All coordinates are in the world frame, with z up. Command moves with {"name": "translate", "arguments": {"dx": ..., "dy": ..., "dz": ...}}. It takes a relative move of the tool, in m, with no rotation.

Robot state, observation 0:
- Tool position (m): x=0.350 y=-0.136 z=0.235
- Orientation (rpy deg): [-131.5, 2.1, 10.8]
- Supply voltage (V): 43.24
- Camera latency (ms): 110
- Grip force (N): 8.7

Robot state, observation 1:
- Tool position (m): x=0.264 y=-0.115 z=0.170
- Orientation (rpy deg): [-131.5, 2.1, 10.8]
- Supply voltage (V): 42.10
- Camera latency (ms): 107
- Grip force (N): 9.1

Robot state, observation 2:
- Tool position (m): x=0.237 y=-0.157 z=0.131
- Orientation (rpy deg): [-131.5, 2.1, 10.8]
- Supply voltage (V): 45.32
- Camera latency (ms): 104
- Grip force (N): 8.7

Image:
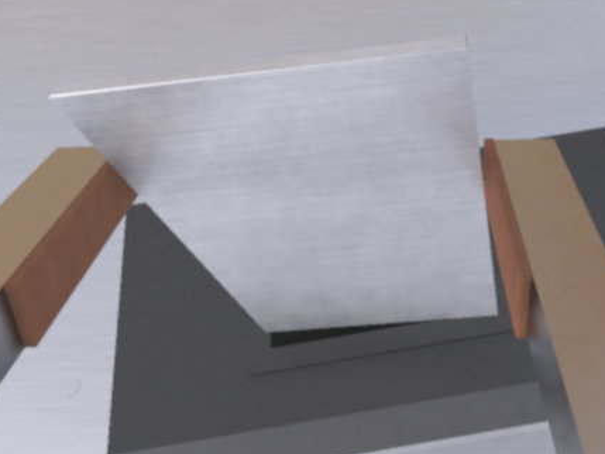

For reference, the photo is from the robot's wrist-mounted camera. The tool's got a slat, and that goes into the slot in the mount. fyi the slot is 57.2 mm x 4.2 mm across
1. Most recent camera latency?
104 ms
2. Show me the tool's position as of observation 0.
x=0.350 y=-0.136 z=0.235
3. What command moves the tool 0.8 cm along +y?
{"name": "translate", "arguments": {"dx": 0.000, "dy": 0.008, "dz": 0.000}}
